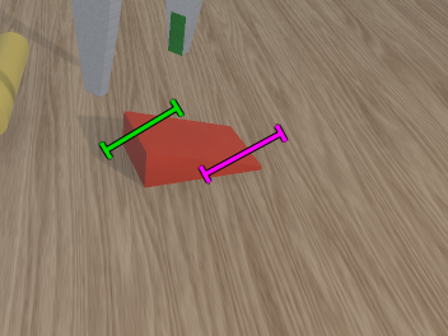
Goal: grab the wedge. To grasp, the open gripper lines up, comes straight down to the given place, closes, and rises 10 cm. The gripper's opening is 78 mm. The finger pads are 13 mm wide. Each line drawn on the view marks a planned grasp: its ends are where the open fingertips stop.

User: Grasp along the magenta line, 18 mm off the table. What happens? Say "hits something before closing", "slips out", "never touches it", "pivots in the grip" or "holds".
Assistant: never touches it
